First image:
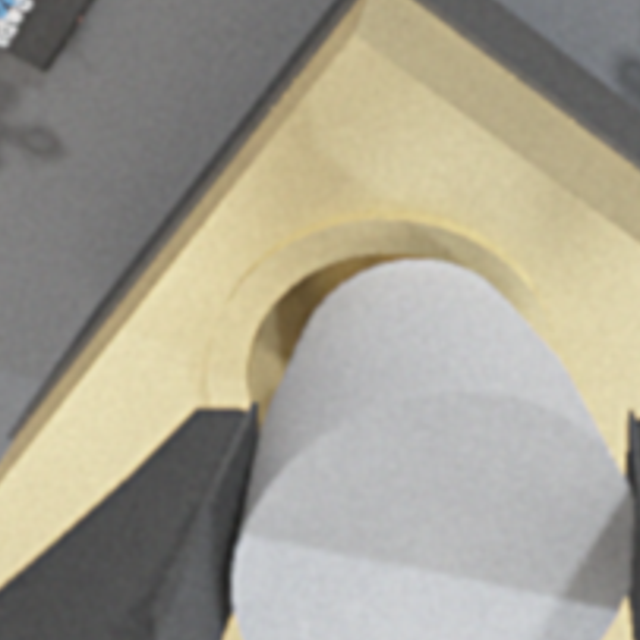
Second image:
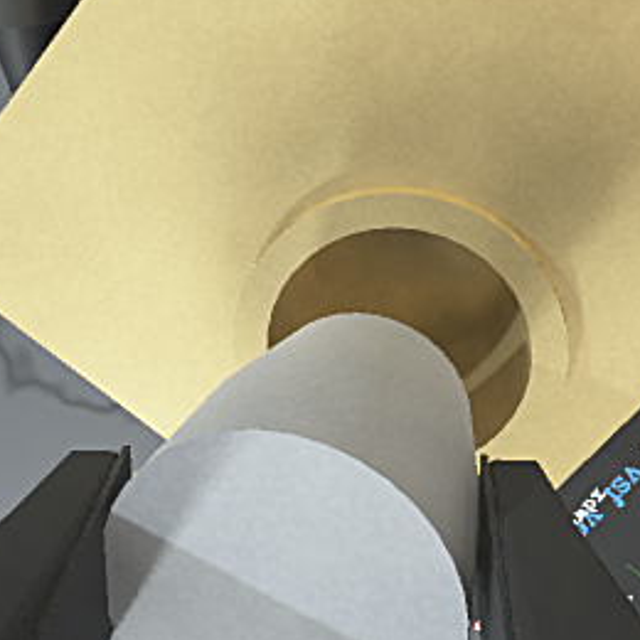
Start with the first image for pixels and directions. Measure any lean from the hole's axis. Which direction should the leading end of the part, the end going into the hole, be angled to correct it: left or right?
right
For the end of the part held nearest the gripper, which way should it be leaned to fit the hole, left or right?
left
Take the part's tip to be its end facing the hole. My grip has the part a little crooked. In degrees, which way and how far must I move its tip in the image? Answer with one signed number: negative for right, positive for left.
-7°
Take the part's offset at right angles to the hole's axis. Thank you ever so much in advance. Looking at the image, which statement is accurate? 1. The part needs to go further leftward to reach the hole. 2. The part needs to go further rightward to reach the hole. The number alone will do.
1
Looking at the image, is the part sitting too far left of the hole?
No
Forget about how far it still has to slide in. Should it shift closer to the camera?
No
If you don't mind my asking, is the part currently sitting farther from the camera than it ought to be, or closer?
closer
